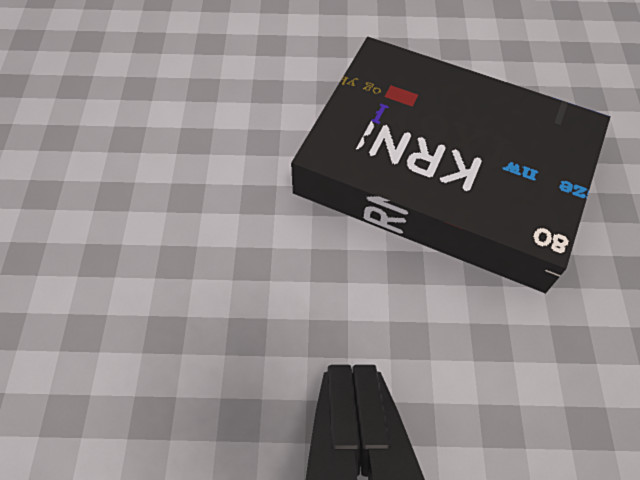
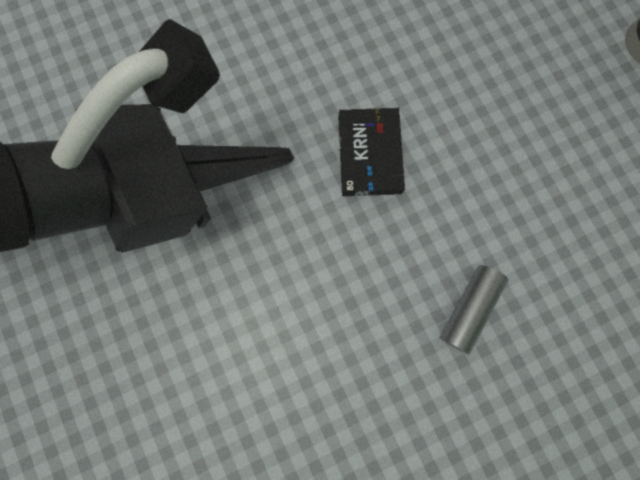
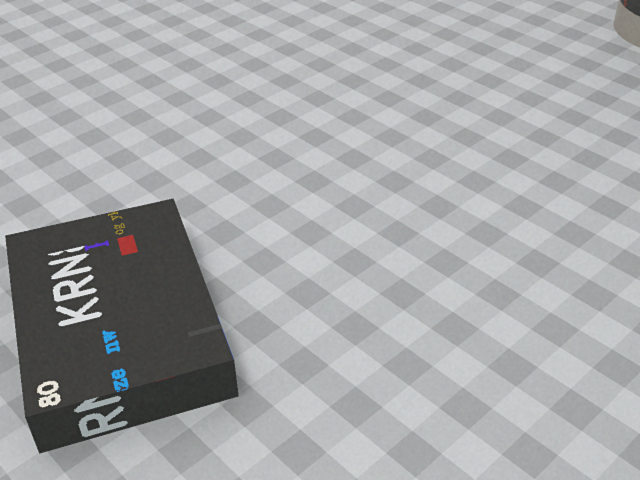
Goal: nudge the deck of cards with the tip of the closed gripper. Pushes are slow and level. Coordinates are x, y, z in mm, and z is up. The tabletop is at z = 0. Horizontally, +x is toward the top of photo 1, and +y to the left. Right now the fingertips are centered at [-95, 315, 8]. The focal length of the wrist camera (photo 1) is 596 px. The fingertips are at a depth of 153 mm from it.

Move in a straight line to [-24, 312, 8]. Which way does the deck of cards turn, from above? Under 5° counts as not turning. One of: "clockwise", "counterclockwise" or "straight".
clockwise

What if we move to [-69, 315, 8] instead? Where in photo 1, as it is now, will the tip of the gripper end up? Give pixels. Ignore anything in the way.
[349, 286]

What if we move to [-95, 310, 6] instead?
[372, 379]
